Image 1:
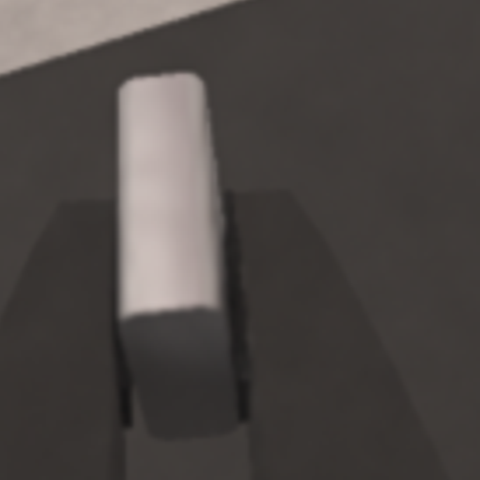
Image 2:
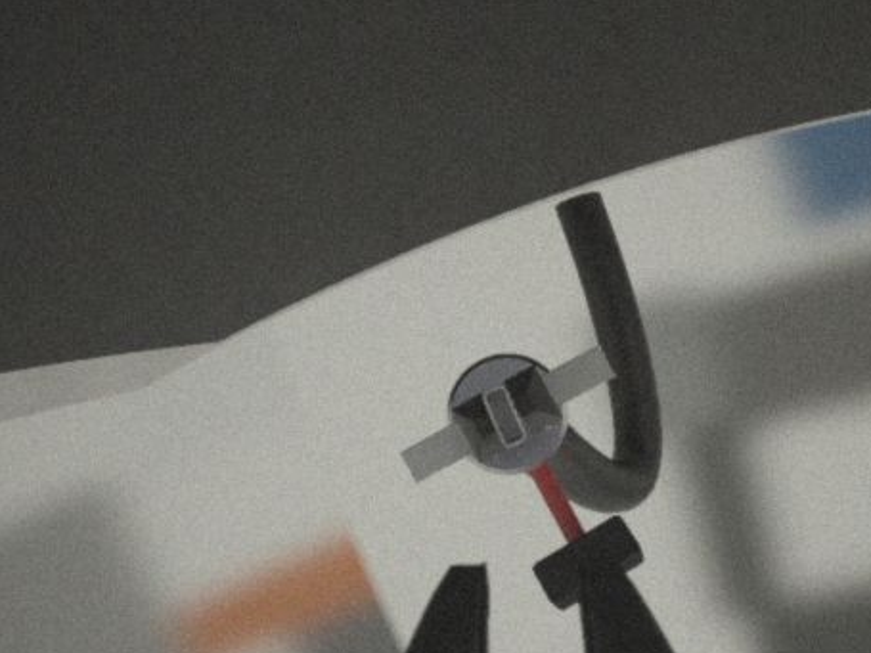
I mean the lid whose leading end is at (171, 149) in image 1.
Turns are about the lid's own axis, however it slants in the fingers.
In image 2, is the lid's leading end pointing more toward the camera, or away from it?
Toward

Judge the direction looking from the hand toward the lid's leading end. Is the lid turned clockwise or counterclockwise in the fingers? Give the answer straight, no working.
Counterclockwise

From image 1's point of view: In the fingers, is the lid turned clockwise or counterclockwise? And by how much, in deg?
Counterclockwise, 5 degrees
